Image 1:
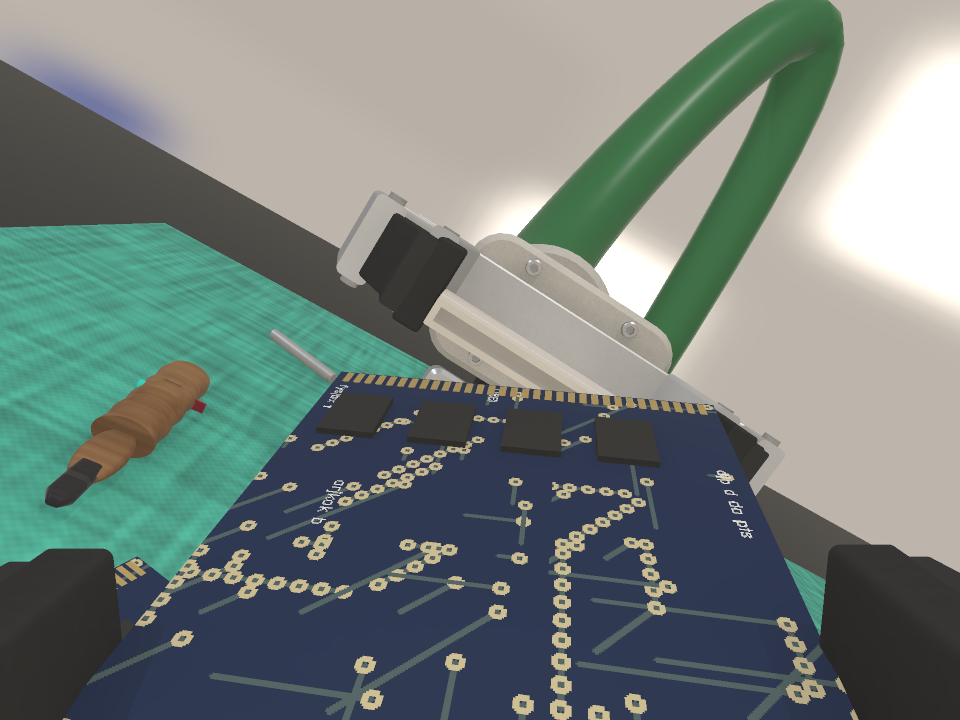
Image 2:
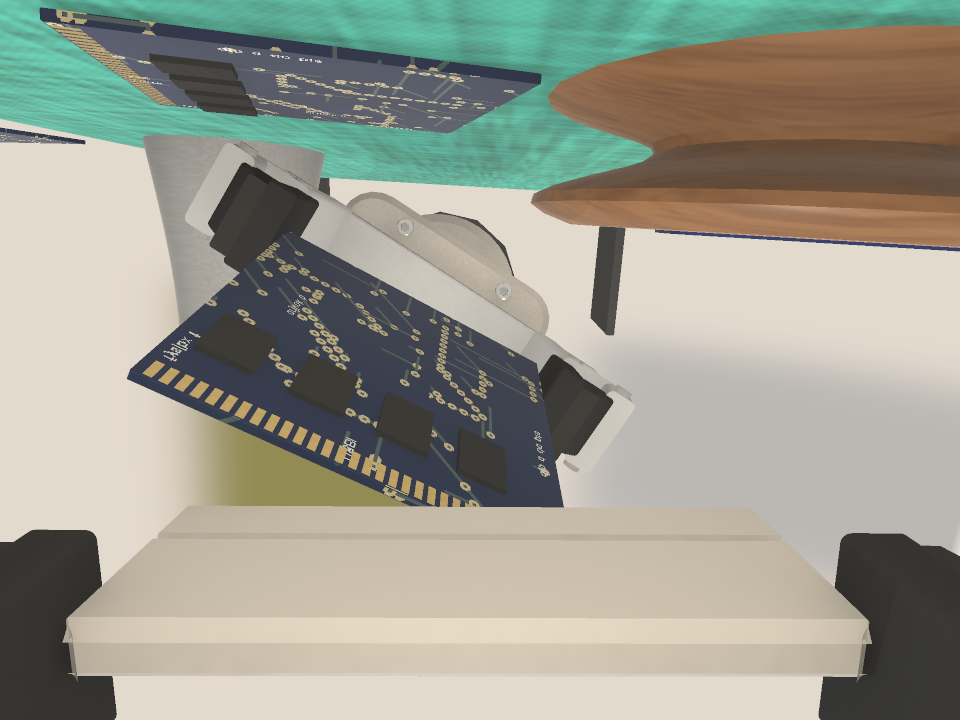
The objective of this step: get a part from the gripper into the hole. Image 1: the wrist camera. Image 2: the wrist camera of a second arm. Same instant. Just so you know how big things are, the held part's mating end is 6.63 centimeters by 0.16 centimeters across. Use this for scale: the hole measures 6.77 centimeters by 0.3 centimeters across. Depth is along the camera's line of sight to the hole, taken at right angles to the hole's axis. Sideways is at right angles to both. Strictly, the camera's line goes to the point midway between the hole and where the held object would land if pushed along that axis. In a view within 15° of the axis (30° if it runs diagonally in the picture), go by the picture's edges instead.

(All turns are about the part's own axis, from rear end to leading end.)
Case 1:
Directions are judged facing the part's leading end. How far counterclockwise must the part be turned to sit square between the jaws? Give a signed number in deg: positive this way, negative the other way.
-2
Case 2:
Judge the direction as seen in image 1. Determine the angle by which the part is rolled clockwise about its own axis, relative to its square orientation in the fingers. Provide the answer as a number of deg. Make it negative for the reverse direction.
2
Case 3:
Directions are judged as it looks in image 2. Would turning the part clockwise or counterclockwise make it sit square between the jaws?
Clockwise
